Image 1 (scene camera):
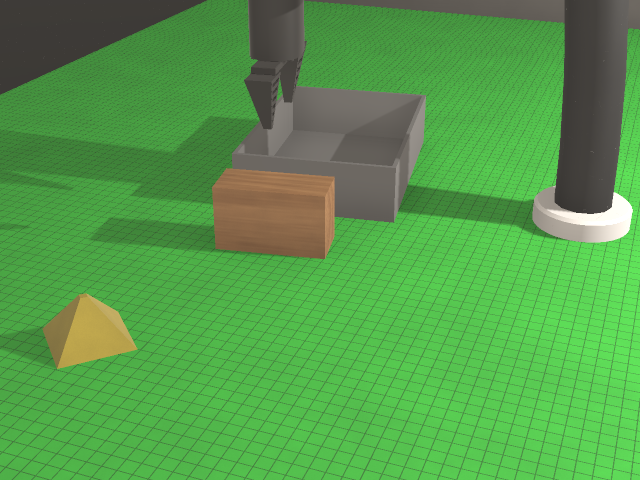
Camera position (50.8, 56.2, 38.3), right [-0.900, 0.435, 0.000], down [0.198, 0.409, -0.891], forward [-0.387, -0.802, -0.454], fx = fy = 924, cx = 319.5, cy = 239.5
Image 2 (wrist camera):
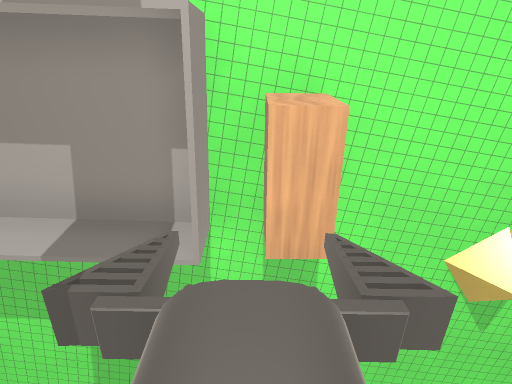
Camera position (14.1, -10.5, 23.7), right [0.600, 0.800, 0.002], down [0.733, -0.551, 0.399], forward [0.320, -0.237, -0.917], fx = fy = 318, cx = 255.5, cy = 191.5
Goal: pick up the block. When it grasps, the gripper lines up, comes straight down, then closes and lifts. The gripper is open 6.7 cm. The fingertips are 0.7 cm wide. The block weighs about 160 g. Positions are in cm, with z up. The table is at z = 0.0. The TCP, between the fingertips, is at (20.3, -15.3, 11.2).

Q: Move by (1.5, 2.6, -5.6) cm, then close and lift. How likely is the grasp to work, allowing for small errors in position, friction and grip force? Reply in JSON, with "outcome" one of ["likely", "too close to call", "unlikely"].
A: {"outcome": "likely"}
